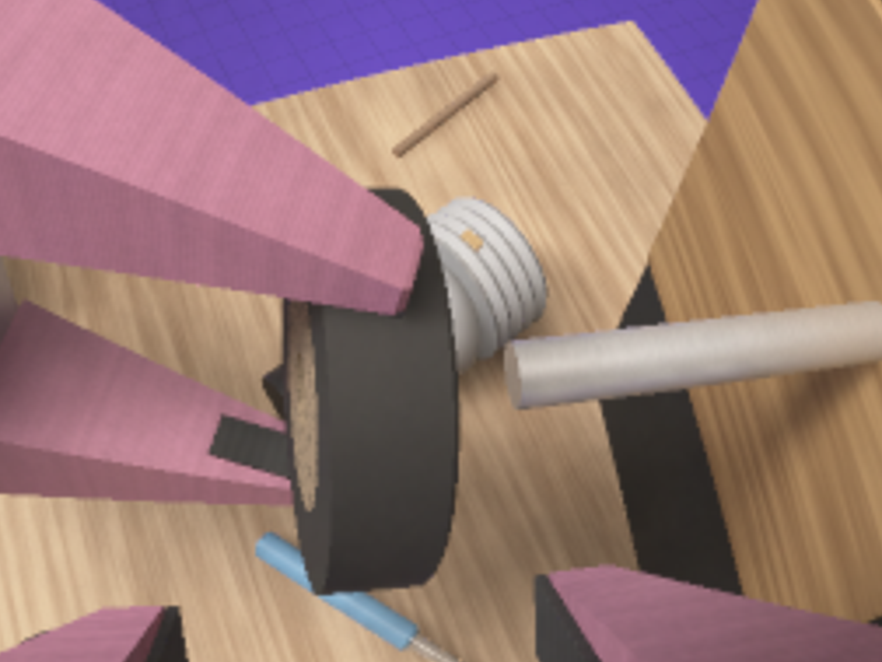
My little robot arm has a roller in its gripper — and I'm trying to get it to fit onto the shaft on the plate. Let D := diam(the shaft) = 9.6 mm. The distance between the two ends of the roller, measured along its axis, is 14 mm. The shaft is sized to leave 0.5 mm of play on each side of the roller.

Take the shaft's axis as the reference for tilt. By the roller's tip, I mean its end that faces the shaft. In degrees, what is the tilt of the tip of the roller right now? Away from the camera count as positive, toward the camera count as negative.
+7°
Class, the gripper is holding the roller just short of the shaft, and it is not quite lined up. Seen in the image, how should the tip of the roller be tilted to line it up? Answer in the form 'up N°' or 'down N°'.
up 3°
